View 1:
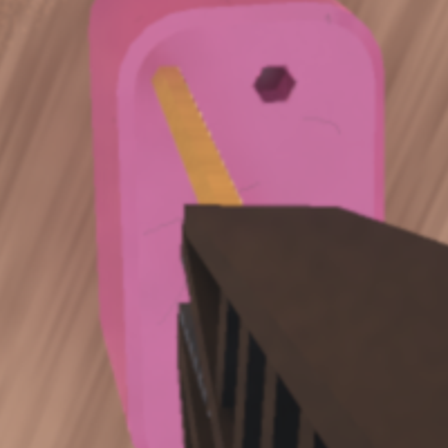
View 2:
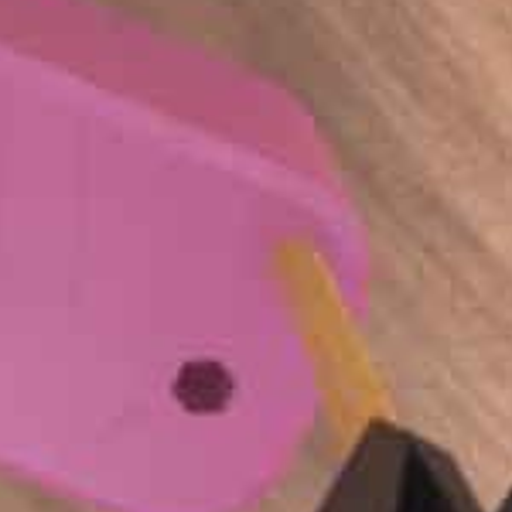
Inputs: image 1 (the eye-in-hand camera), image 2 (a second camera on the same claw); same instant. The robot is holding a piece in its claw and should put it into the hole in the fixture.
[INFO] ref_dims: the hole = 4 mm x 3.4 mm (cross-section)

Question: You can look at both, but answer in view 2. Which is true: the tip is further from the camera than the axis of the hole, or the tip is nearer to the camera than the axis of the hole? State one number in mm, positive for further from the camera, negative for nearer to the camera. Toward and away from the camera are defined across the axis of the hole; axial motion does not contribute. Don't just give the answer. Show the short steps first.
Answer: View 2: tip at [292, 256], hole at [204, 388]
View 1: tip at [167, 79], hole at [275, 84]
Let g be the gap along the axis, d the offset away from view 2's camera, and s the offset to the right in view 2
s ≈ 7.1 mm
In view 2 it looks -6.7 mm out along the axis: 0.4 g + 0.91 d - 0.06 s = -6.7
In view 1 it looks -7.1 mm across the axis (right is positive): 1.0 d - 0.03 s = -7.1
Solving: g = 0.0 mm, d = -6.9 mm
So: -6.9
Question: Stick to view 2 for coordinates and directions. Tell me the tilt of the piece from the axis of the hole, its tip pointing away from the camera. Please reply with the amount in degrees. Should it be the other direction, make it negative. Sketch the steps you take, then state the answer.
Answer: Tip at [292, 256]
20 mm back along its center line: [345, 376]
If it were straight, that would be at [339, 393]
The difference has a component of 14.3 px nearer to the camera
At about 18.53 px/mm, that's 14.3 / 18.53 = 0.8 mm
Its back end leans asin(0.8 / 20) = 2° that way, so its tip points further from the camera
So: 2
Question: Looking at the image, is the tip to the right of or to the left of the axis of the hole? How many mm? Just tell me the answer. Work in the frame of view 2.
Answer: 7.1 mm right
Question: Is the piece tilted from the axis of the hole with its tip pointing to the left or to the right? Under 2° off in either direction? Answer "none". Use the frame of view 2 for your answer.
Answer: none
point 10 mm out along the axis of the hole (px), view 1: [304, 120]
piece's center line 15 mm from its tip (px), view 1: [192, 136]
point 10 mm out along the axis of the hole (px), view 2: [217, 460]
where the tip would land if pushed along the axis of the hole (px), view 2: [292, 255]
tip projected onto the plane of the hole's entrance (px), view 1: [167, 79]
